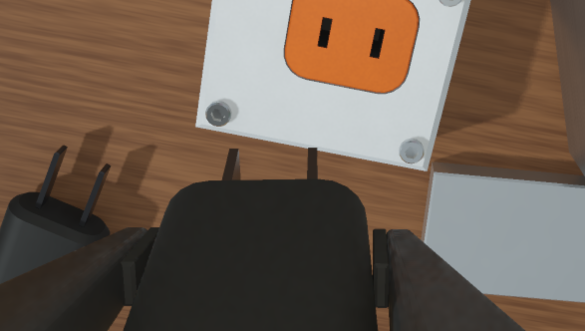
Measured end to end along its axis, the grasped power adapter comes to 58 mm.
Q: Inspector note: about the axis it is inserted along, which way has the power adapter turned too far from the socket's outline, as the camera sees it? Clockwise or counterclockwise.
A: counterclockwise

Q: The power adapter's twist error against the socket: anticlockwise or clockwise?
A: The twist error is anticlockwise.

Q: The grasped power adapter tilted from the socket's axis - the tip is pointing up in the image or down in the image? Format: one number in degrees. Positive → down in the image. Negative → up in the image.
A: -4

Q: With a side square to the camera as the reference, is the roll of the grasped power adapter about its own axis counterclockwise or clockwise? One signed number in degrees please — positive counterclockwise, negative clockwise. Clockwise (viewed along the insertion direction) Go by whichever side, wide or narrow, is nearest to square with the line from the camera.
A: 9

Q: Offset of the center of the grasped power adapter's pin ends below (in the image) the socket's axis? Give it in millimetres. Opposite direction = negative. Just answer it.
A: 6

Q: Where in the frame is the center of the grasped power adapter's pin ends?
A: (274, 164)

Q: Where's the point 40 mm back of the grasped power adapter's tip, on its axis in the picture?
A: (256, 312)

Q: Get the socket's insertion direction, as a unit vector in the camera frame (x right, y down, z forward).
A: [0.00, -0.39, 0.92]

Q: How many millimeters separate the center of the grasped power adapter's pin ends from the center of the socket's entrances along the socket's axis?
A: Hard to tell from nearly end-on: probably 51 to 71 mm. A look from the side would settle it.

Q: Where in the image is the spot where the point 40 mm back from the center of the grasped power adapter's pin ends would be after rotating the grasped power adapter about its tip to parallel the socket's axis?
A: (238, 292)

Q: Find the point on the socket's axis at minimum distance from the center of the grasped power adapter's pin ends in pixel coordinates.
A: (343, 131)

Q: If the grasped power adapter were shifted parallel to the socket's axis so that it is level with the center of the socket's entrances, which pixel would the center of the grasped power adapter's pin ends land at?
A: (303, 61)

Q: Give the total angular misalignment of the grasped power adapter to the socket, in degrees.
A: 5°
